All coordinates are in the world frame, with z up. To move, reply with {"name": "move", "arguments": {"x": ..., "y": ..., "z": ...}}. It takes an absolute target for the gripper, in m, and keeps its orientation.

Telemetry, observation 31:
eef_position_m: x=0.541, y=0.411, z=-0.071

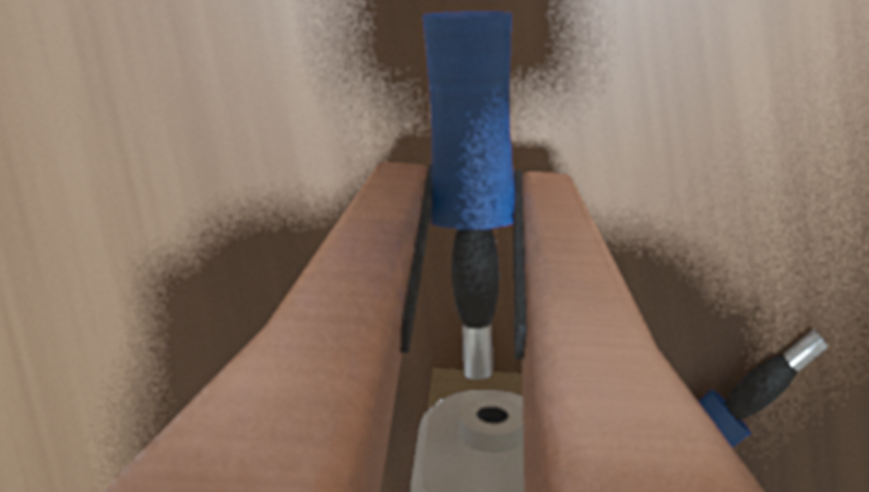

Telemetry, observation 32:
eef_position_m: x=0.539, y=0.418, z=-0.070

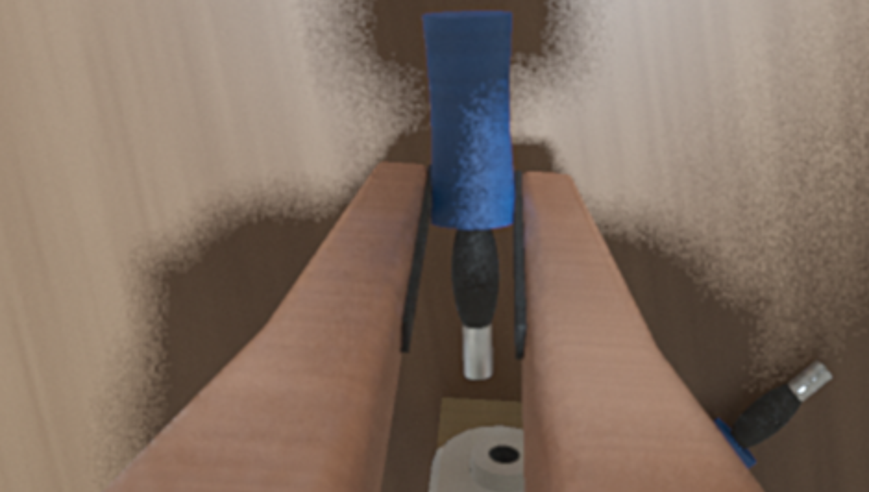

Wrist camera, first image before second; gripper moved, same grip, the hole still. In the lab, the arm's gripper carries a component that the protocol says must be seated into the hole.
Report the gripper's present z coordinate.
-0.070 m

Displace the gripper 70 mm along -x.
{"name": "move", "arguments": {"x": 0.469, "y": 0.418, "z": -0.070}}
